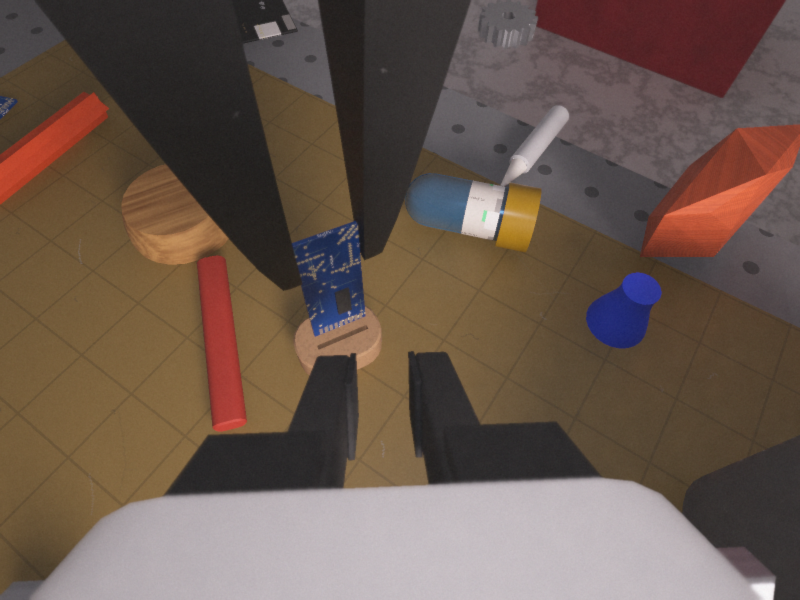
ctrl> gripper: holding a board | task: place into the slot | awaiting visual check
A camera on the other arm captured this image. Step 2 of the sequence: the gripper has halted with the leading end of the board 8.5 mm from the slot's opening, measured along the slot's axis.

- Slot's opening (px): (342, 337)
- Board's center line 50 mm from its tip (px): (325, 239)
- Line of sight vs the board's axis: 31.2 degrees
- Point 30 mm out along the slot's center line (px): (335, 297)
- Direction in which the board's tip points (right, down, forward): [-0.01, 0.55, 0.83]
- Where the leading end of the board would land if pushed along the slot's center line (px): (341, 335)
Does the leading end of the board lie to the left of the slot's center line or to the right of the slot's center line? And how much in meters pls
Left, 0.0002 m
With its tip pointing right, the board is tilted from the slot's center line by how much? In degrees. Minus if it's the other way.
-0.7
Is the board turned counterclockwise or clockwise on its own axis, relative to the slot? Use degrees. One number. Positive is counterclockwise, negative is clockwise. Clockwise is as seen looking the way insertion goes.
0.0
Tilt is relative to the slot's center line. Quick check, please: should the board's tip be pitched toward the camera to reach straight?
No
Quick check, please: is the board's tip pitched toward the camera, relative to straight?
Yes
